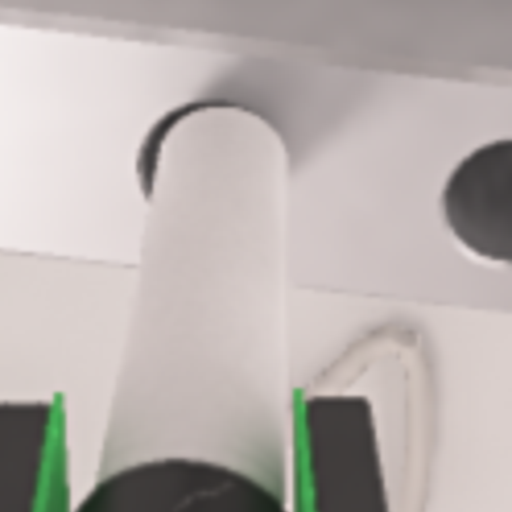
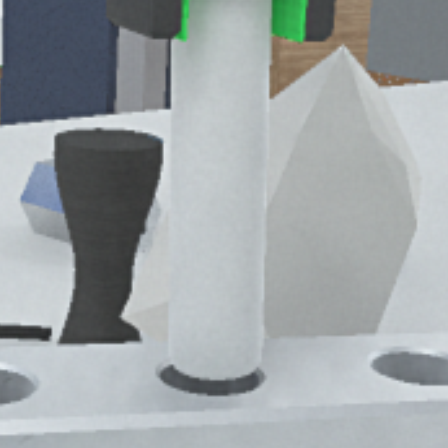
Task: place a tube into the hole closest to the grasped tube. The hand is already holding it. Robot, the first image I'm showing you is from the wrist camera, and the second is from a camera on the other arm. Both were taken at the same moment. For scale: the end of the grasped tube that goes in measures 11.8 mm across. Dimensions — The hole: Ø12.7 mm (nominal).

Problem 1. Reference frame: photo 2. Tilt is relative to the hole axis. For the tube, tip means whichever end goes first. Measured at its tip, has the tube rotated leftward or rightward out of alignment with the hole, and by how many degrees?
Rightward, 2°
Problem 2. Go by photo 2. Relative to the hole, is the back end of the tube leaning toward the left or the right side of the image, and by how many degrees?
Toward the left side, 2 degrees
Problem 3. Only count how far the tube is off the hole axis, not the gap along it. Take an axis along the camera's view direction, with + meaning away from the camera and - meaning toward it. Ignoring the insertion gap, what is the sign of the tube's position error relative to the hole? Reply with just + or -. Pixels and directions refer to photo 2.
+
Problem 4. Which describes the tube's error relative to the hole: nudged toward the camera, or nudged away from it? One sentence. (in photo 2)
It's nudged away from the camera.
